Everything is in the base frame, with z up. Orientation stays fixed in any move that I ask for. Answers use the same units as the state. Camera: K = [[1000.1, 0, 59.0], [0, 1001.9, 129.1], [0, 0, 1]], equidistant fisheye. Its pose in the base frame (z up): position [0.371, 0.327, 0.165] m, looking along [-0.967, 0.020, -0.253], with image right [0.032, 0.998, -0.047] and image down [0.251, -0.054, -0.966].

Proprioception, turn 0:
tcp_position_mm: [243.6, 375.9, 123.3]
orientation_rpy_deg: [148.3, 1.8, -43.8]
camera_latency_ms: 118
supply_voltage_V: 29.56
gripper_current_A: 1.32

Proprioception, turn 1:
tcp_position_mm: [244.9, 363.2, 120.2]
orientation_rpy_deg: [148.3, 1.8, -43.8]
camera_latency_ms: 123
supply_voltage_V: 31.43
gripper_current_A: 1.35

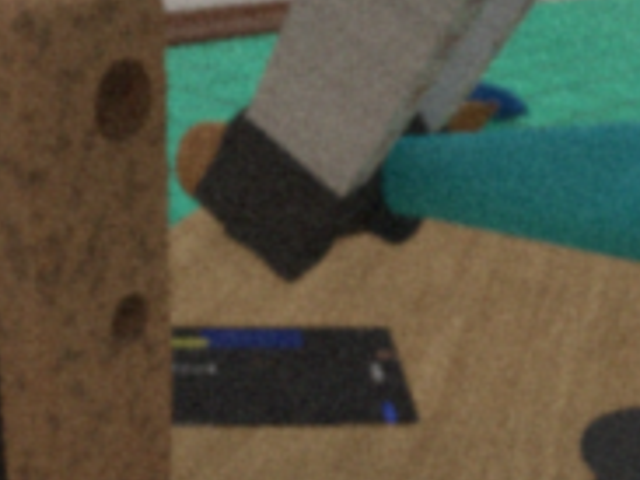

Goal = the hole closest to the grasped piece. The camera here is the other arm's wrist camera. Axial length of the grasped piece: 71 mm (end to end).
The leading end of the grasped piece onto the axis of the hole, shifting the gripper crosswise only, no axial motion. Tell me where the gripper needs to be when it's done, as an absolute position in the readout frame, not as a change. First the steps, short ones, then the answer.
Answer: Now at [244.9, 363.2, 120.2]
Move by [0.3, -0.3, 7.3]
x: 244.9 + 0.3 = 245.2
y: 363.2 - 0.3 = 362.9
z: 120.2 + 7.3 = 127.5
So: [245.2, 362.9, 127.5]
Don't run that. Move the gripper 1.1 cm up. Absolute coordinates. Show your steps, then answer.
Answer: Now at [244.9, 363.2, 120.2]
Move by [0.0, 0.0, 11.0]
x: 244.9 + 0.0 = 244.9
y: 363.2 + 0.0 = 363.2
z: 120.2 + 11.0 = 131.2
So: [244.9, 363.2, 131.2]
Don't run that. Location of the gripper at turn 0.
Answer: [243.6, 375.9, 123.3]
